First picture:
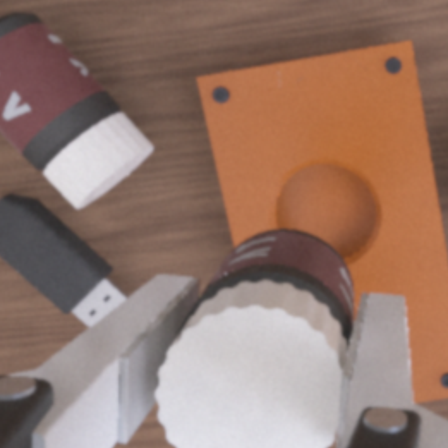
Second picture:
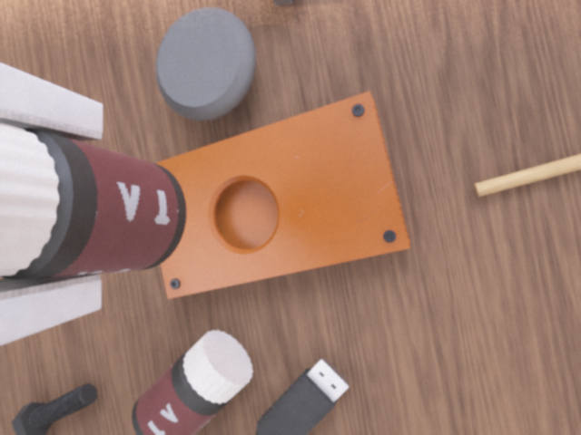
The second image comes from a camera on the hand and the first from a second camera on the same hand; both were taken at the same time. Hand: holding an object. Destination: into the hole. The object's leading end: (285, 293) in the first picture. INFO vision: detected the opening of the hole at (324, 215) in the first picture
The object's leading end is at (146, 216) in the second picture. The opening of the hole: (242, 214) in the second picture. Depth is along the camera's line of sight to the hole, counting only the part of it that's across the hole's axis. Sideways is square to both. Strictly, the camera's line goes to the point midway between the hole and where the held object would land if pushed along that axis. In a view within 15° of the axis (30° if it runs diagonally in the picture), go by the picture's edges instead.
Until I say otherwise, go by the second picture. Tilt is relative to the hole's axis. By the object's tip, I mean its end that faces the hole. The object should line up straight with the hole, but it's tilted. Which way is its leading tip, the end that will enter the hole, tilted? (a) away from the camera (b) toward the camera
b
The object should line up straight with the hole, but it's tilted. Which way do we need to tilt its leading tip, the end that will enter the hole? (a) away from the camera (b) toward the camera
a
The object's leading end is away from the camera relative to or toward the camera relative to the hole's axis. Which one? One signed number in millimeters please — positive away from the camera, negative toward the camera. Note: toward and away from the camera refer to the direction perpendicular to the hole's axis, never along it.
-1
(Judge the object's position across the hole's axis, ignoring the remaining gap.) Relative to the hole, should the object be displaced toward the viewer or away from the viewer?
Away from the viewer
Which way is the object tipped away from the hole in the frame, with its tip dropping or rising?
dropping
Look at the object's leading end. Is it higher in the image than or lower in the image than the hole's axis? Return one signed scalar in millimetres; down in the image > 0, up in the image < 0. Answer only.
0
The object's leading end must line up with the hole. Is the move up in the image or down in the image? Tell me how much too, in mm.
0 mm
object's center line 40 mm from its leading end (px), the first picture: (259, 375)
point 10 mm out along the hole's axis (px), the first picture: (320, 224)
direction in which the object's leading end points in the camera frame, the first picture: [-0.08, -0.15, 0.99]
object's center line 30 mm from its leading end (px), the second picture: (33, 204)
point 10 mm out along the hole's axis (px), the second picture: (231, 215)
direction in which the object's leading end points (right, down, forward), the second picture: [0.36, 0.07, 0.93]
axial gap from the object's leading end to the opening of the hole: 60 mm
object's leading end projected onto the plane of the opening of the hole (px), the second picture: (245, 214)
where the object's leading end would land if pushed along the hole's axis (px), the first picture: (324, 219)
